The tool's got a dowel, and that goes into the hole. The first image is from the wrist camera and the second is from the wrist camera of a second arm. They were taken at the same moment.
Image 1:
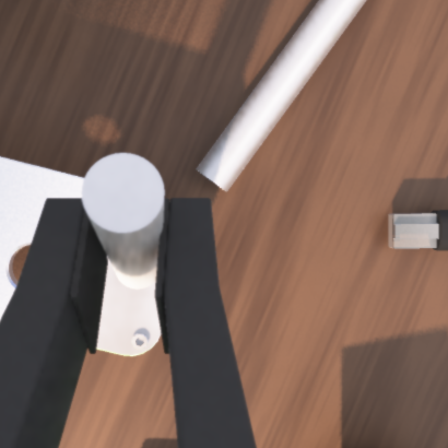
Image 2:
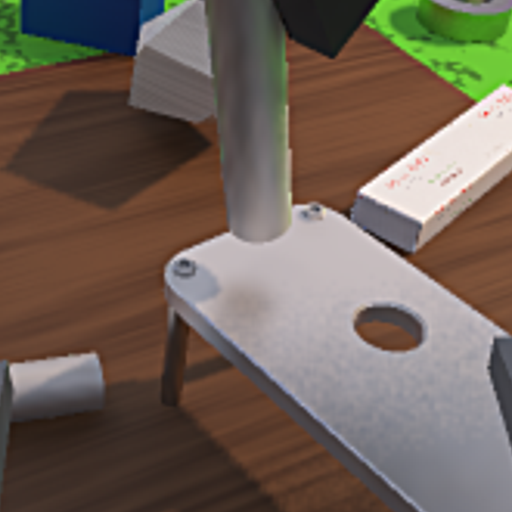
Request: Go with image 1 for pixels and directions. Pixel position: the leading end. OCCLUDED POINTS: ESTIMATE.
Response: (138, 265)
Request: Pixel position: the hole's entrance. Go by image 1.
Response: (31, 268)
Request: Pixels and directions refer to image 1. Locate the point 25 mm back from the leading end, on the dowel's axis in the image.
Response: (135, 252)
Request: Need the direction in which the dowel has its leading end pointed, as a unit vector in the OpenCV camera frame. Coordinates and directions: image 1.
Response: [-0.11, 0.19, 0.98]
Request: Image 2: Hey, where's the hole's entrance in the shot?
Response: (389, 325)
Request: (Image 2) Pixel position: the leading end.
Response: (259, 220)
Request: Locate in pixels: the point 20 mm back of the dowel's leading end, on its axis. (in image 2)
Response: (254, 143)
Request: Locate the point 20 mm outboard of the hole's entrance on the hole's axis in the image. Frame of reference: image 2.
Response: (413, 244)
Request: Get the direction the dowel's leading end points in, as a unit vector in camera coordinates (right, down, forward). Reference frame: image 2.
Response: [0.14, 0.62, 0.77]
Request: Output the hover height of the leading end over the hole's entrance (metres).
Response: 0.010
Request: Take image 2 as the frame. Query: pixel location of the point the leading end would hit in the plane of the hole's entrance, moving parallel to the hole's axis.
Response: (252, 260)
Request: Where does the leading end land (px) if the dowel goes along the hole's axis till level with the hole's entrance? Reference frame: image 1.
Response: (141, 262)
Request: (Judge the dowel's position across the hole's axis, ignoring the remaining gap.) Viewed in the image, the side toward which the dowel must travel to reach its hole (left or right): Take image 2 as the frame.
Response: Right
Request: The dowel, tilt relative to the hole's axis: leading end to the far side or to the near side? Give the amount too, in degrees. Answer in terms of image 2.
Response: 10.6° to the far side
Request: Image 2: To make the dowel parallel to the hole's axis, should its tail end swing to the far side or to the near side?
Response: far side
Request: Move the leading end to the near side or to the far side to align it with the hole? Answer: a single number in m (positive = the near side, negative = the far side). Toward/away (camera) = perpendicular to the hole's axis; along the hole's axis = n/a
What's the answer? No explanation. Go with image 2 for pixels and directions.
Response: 0.011
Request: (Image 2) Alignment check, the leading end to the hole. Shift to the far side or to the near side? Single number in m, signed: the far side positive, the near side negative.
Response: -0.011
